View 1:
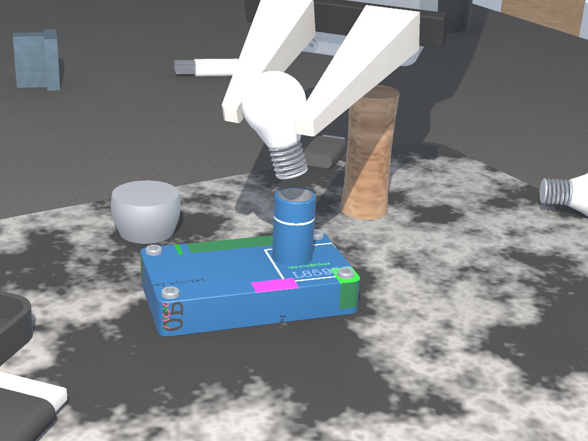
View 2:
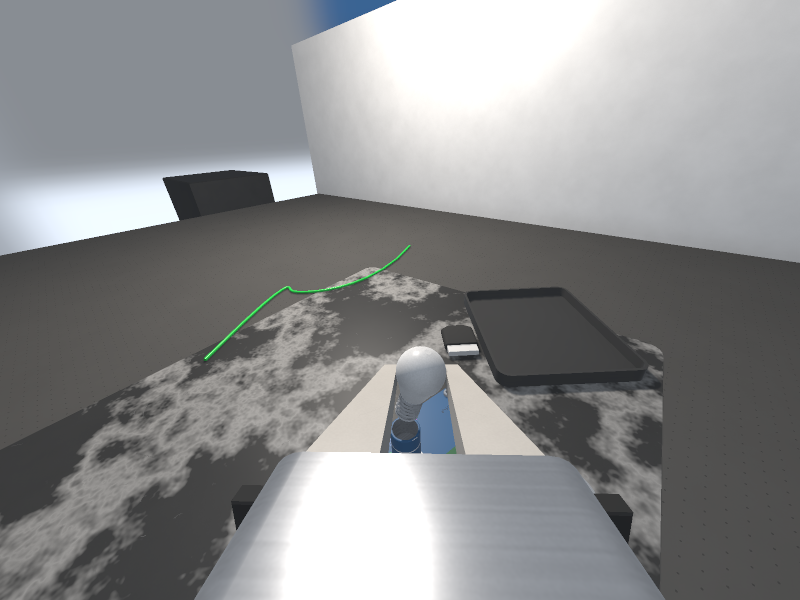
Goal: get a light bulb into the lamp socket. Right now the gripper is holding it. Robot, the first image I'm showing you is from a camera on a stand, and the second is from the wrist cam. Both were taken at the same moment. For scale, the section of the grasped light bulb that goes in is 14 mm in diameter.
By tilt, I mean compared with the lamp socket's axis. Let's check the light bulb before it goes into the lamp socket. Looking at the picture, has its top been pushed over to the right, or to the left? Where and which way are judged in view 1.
Left

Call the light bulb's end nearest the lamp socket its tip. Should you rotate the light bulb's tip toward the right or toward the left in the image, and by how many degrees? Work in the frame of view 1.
Toward the left, 16.7°

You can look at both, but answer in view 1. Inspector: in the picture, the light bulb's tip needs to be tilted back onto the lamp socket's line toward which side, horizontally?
Left

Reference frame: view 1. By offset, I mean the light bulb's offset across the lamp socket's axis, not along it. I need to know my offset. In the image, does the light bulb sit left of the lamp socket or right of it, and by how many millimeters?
Left of it, 1.8 mm

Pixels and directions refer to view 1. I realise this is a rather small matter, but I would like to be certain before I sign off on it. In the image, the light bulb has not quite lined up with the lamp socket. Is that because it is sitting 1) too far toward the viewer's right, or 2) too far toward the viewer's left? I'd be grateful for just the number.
2

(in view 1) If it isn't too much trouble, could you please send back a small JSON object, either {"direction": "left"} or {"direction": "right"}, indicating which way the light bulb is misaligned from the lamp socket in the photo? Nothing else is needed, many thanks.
{"direction": "left"}

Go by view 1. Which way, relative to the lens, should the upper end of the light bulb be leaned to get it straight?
Toward the lens

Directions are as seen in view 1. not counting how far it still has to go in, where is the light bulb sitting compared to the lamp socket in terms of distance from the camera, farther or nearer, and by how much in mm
nearer, 2.0 mm
